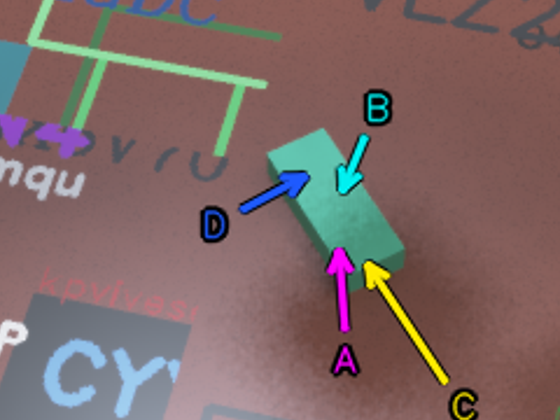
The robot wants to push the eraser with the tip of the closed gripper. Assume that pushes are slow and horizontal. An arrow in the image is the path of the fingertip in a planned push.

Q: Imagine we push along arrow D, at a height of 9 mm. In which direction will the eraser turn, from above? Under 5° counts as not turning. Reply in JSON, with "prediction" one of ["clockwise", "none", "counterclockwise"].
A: {"prediction": "clockwise"}
